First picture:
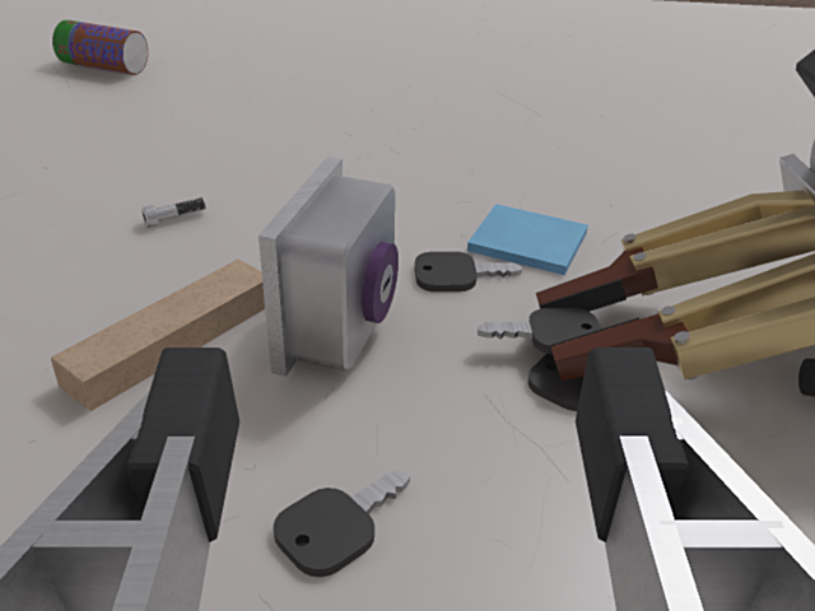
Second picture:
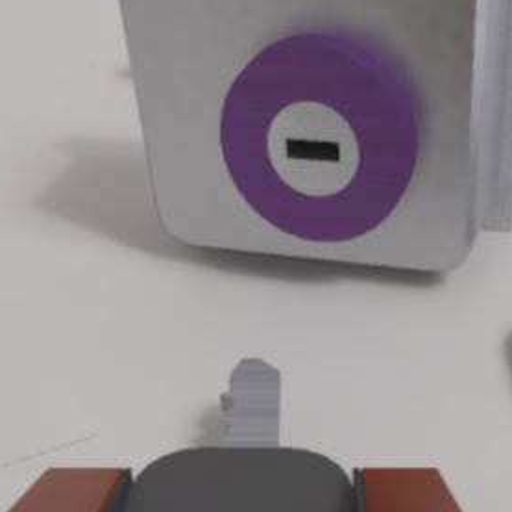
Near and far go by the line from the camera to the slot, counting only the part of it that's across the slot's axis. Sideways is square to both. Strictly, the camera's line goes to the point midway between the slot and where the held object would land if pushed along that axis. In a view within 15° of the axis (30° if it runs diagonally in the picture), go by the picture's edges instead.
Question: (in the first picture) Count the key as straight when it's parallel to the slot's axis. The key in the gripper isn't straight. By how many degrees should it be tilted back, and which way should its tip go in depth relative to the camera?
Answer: 15°, tip away from the camera

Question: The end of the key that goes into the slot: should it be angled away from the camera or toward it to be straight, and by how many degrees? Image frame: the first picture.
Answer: Away from the camera, 15°

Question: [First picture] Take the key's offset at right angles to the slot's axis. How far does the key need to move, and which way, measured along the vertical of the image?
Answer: 10.2 mm toward the top

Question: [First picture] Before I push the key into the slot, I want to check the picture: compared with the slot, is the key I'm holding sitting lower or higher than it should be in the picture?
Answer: lower

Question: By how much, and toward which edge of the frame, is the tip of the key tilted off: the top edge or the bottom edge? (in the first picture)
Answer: 12° toward the bottom edge

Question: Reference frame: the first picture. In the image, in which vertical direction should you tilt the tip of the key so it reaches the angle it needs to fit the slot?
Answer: Up

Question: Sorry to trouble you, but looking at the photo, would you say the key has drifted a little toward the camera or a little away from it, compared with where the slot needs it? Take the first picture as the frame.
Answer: away
